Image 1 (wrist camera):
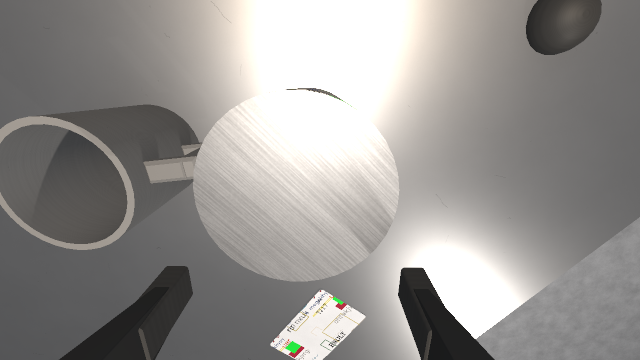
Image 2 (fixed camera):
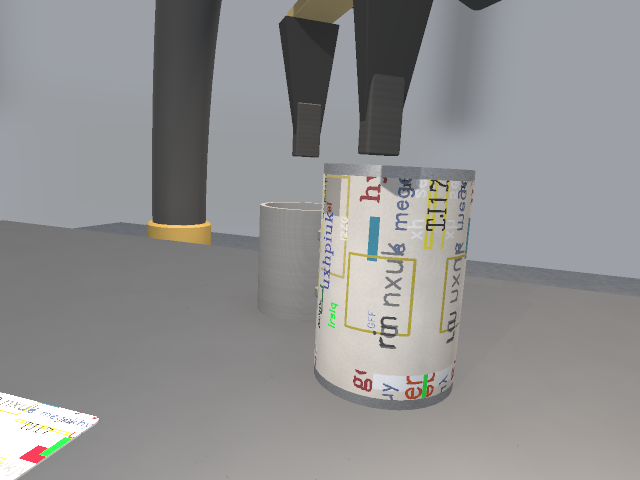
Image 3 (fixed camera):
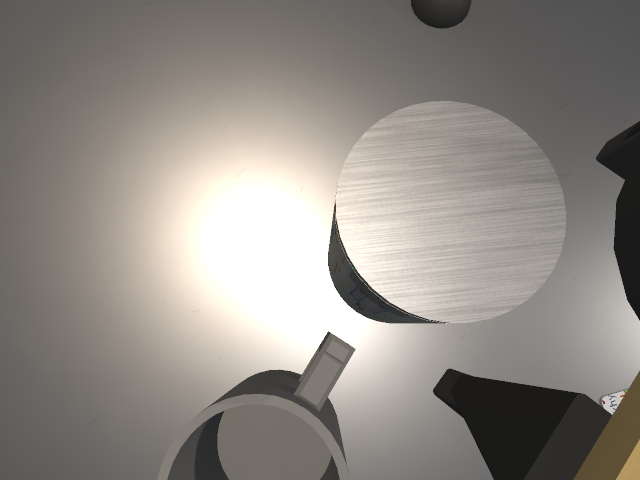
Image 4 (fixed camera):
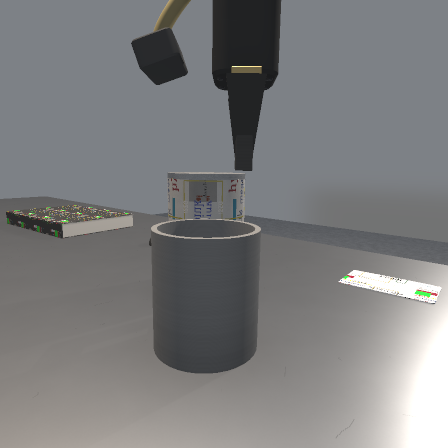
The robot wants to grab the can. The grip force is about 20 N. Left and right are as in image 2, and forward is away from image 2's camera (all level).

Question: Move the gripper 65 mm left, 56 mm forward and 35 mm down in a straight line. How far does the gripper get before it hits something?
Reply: All the way
